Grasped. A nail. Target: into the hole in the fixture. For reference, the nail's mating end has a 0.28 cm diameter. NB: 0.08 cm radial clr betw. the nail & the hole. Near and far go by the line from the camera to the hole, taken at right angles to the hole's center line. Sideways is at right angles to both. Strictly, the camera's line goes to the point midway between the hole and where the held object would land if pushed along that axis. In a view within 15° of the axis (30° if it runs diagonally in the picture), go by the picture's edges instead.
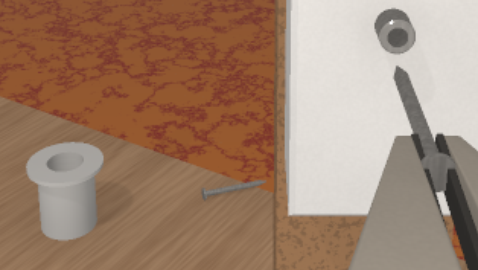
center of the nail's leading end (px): (397, 66)
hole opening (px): (397, 37)
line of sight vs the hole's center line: 25°
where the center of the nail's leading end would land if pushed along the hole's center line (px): (386, 40)
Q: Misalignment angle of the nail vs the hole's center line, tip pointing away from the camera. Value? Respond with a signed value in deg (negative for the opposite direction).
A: -2
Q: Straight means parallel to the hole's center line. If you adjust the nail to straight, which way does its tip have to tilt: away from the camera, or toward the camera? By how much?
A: Away from the camera, 2 degrees
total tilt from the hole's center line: 2°
